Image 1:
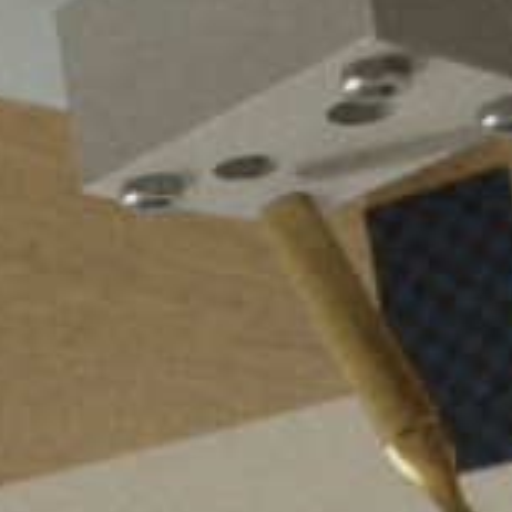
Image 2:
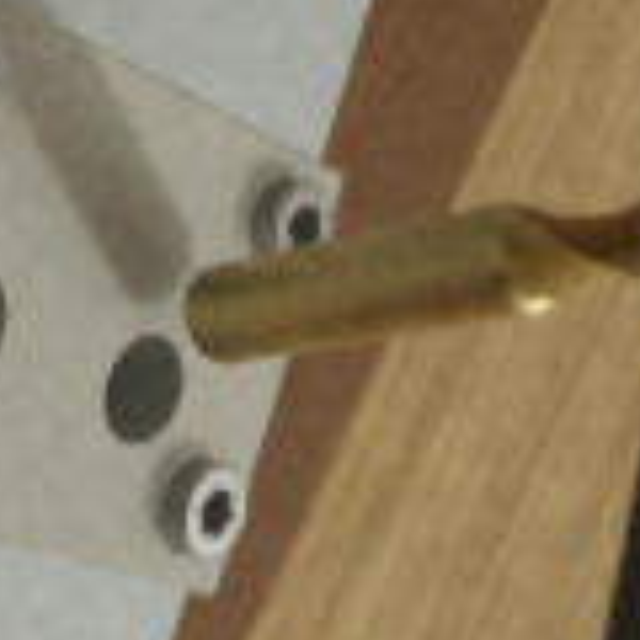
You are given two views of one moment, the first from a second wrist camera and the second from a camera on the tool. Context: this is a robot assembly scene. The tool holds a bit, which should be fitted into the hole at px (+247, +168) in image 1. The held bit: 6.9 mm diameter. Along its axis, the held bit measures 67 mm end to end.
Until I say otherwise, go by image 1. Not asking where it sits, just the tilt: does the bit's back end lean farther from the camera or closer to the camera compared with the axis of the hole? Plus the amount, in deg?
3° closer

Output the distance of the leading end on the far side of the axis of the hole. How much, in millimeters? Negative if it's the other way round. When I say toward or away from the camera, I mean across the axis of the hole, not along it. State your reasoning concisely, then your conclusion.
Image 1: leading end at (282, 204), hole at (247, 168)
Image 2: leading end at (219, 315), hole at (144, 389)
Let g be the gap along the axis, d the offset away from image 1's camera, and s the offset to the right in image 1
s ≈ 3.2 mm
In image 1 it looks 4.5 mm out along the axis: 0.94 g + 0.33 d = 4.5
In image 2 it looks -5.9 mm across the axis (down is positive): -0.64 d - 0.76 s = -5.9
Solving: g = 2.9 mm, d = 5.4 mm
Answer: +5.4
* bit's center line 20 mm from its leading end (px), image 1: (368, 355)
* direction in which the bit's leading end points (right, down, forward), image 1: [-0.49, -0.86, 0.11]
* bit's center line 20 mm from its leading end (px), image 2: (419, 276)
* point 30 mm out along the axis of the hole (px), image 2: (514, 473)
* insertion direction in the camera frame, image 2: [-0.87, -0.12, 0.47]
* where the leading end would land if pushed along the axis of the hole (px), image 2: (186, 308)
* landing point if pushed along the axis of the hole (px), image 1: (279, 180)

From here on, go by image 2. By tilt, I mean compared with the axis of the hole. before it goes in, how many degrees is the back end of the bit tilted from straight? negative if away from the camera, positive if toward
+15°

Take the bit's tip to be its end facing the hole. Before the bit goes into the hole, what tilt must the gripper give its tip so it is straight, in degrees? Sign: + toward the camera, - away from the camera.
+15°
